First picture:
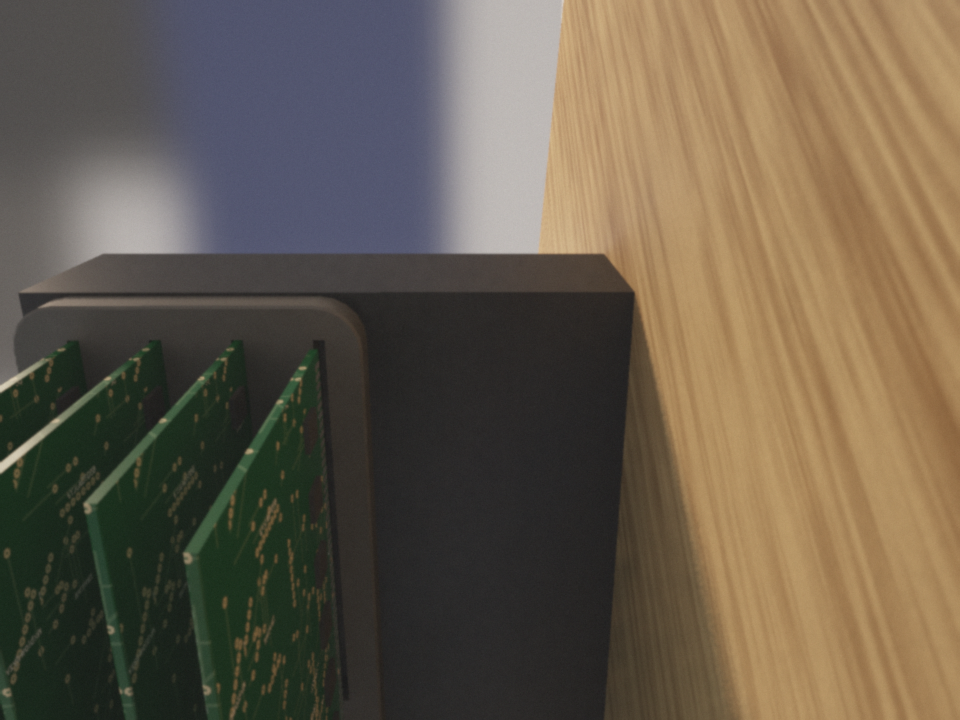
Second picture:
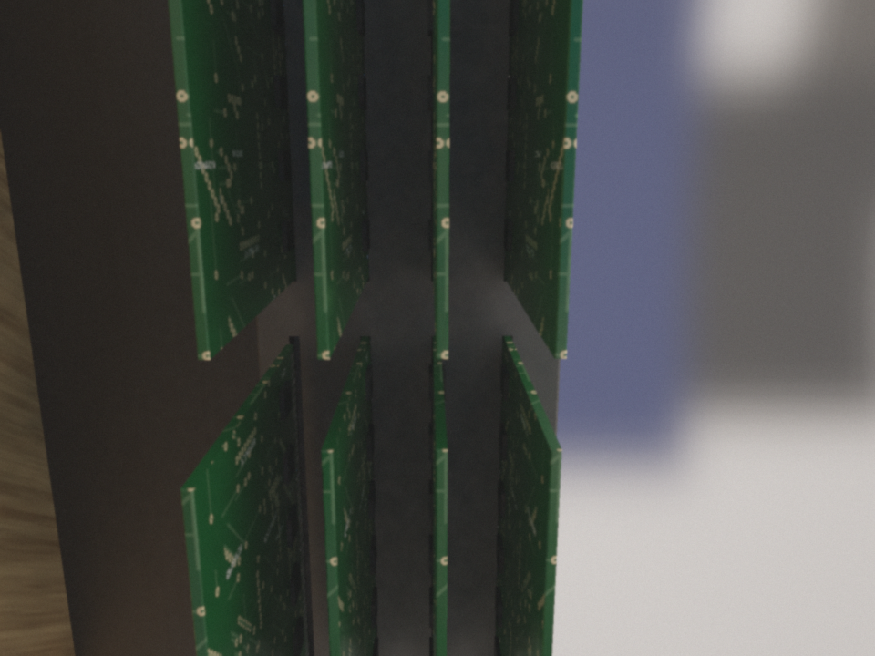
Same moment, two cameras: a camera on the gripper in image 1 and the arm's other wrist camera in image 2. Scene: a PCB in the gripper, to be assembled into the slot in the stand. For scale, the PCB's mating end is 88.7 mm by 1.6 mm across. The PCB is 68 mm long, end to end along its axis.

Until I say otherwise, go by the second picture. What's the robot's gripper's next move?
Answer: It's lined up and straight, so slide it straight in.
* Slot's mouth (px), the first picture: [332, 536]
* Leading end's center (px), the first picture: [328, 549]
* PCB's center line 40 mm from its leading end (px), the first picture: [285, 689]
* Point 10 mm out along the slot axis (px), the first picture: [324, 563]
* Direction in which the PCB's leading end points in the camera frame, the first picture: [-0.01, -0.33, 0.94]
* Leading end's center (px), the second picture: [299, 527]
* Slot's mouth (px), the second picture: [303, 516]
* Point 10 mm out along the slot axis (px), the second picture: [295, 538]
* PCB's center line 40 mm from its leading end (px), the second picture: [260, 643]
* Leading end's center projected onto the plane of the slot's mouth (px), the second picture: [303, 516]
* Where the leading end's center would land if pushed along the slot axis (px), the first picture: [332, 536]
